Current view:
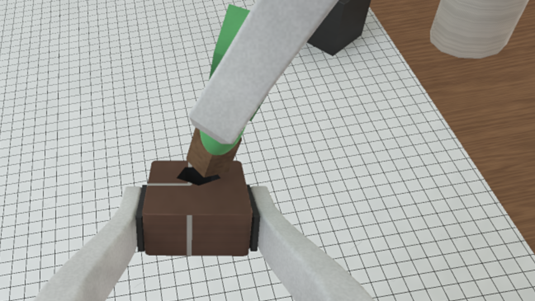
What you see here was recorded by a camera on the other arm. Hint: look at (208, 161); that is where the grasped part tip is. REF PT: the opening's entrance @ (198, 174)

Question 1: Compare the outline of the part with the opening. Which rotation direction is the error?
Clockwise

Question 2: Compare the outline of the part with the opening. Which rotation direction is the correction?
Counterclockwise

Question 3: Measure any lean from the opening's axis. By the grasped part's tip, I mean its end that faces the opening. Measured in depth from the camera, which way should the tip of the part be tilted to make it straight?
Toward the camera

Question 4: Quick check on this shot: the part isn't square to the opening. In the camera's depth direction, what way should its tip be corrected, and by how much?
Toward the camera, 23°

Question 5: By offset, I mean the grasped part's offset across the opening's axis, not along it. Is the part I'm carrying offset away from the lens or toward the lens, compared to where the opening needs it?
It's offset toward the lens.

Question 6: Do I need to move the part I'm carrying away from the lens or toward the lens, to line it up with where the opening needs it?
I need to move it away from the lens.
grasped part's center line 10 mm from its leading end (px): (215, 141)
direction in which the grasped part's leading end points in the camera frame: [-0.19, 0.56, 0.81]
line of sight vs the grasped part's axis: 44°
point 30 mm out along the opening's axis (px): (199, 91)
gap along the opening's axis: 0.59 cm
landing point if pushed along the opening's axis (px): (207, 176)
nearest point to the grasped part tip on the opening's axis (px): (198, 159)
